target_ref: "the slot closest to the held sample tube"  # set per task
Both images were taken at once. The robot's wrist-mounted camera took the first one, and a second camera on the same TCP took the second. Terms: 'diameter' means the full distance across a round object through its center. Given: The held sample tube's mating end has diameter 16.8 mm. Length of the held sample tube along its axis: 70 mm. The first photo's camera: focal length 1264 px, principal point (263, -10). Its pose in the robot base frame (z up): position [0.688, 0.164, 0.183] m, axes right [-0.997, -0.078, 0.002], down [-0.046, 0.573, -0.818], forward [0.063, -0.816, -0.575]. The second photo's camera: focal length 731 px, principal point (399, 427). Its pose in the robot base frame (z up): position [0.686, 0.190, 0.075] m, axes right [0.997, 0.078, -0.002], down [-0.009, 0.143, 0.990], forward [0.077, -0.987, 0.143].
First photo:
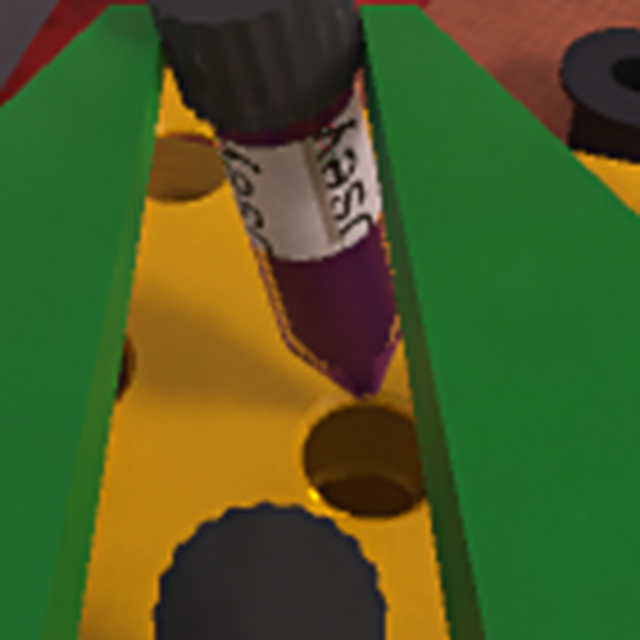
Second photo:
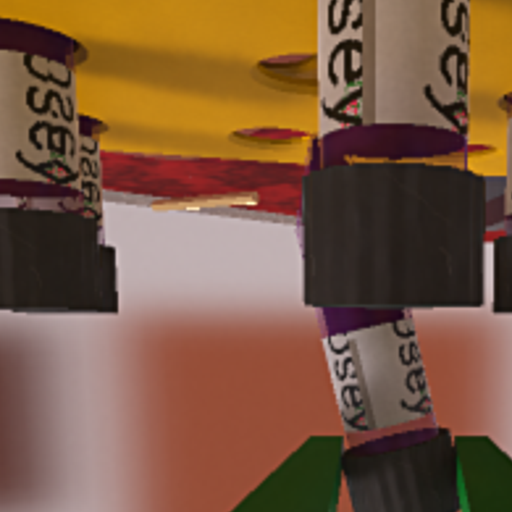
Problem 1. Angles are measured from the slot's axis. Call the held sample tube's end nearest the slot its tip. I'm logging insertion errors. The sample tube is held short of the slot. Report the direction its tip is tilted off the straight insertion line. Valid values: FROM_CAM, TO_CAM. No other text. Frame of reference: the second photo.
FROM_CAM
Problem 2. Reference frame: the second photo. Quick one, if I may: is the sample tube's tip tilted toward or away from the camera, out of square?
Away
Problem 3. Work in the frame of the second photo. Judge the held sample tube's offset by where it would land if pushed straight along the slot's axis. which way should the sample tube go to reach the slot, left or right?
left
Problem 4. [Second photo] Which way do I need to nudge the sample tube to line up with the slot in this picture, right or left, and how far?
Left, 1.2 mm
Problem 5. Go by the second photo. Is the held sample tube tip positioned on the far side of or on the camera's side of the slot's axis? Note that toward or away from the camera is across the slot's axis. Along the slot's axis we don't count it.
far side
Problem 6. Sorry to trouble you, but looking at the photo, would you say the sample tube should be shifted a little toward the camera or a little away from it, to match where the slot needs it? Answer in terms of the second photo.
toward
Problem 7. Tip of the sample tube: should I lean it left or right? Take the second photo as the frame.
Right.
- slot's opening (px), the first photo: (369, 451)
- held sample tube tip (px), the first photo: (365, 387)
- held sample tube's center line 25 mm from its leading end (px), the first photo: (327, 260)
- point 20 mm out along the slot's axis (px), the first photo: (377, 354)
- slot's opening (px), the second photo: (313, 76)
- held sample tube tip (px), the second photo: (321, 134)
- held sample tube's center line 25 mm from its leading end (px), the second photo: (354, 276)
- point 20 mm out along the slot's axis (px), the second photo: (315, 199)
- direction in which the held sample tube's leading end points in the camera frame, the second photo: [-0.23, -0.96, -0.14]
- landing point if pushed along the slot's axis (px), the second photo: (320, 83)
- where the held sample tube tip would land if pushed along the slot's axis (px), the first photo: (362, 426)
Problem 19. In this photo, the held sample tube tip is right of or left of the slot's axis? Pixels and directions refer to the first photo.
left
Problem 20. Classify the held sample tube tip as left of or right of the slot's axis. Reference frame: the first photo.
left
